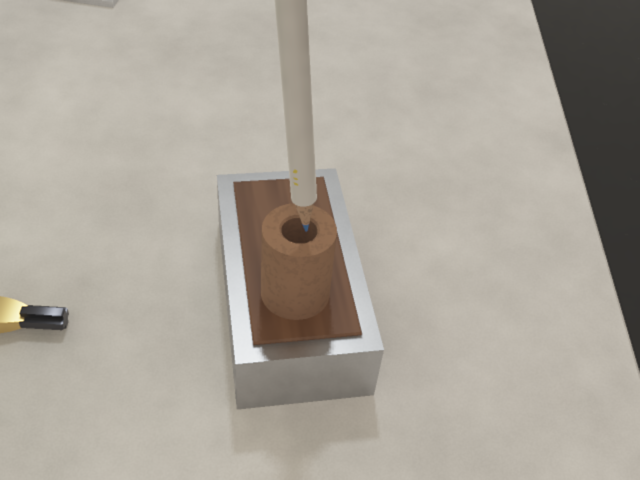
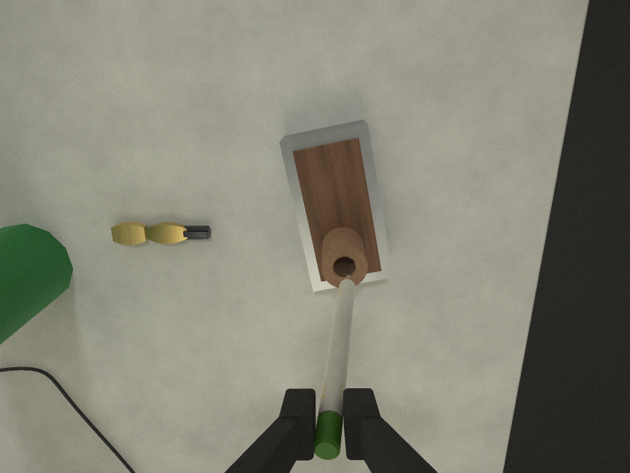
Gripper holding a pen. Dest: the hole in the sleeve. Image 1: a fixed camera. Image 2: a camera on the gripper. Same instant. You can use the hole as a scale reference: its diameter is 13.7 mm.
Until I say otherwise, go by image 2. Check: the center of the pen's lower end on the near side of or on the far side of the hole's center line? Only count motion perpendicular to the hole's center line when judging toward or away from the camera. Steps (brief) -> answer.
Image 2: leading end at (348,274), hole at (344,267)
Image 1: leading end at (306,230), hole at (299,229)
Let g be the gap along the axis, d the offset away from image 2's camera, and s the offset to the right in image 2
s ≈ 2.1 mm
In image 2 it looks 4.5 mm out along the axis: 0.39 g + 0.92 d - 0.01 s = 4.5
In image 1 it looks -0.4 mm out along the axis: 0.7 g - 0.71 d + 0.08 s = -0.4
Solving: g = 2.9 mm, d = 3.7 mm
Answer: Far side
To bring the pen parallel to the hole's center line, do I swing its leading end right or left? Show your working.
Leading end at (348,274)
50 mm back along its center line: (343,314)
If it were straight, that would be at (353,314)
The difference has a component of 9.8 px left
At about 1.96 px/mm, that's 9.8 / 1.96 = 5.0 mm
Its rear end leans asin(5.0 / 50) = 6° that way, so its leading end points right
Answer: Left
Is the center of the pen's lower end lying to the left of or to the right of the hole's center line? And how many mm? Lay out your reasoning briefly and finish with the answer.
Leading end at (348,274), hole at (344,267)
Gap along the axis ≈ 2.9 mm
Pushed straight in, it lands at (348,272)
Its miss has a component of 3.4 px right
Scale that way ≈ 1.62 px/mm
Offset = 3.4 / 1.62 = 2.1 mm
Answer: 2.1 mm right
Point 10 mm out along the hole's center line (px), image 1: (300,209)
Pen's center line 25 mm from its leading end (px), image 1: (302,180)
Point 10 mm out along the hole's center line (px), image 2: (345,274)
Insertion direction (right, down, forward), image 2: [0.02, -0.33, 0.94]
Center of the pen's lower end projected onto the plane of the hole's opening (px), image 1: (305,235)
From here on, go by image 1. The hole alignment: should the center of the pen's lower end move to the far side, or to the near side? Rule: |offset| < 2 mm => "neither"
Far side
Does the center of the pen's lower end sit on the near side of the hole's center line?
Yes
